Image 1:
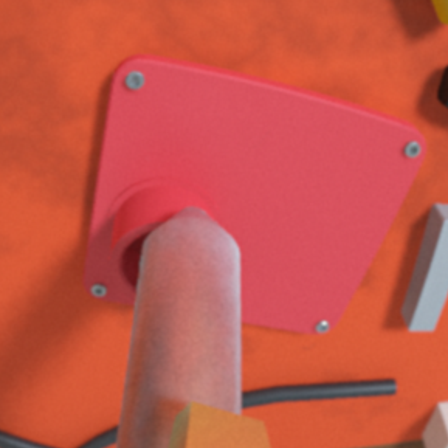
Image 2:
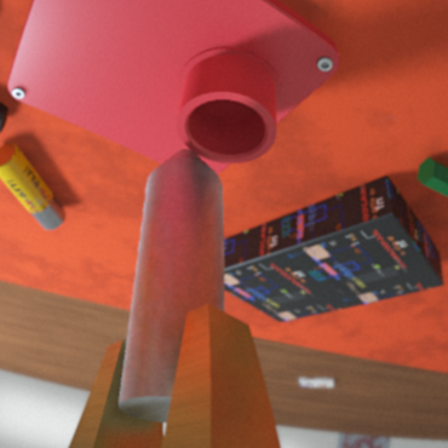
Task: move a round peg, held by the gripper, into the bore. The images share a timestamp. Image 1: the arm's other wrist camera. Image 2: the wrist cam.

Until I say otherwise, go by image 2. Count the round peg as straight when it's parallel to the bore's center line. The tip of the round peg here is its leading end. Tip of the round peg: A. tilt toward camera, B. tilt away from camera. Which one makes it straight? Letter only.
A
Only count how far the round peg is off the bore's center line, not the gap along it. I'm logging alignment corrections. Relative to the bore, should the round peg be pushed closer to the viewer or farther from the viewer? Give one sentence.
It should be pushed closer to the viewer.
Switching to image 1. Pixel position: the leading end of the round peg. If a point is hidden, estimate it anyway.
(192, 217)
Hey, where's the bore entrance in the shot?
(164, 267)
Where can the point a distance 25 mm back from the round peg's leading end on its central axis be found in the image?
(188, 296)
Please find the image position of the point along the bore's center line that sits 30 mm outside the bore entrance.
(163, 352)
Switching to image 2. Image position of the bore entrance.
(226, 130)
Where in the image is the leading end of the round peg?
(185, 157)
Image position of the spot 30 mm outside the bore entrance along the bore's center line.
(215, 217)
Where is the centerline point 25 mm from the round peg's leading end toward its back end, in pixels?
(183, 219)
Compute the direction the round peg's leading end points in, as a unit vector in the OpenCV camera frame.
[0.12, -0.83, 0.54]
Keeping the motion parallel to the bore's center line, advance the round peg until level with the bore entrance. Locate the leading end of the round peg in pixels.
(186, 155)
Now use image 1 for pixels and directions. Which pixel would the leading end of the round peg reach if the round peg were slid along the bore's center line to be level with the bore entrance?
(192, 215)
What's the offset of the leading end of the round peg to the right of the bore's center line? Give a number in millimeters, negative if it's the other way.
7.4
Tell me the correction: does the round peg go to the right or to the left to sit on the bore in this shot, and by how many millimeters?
To the left, 7.4 millimeters
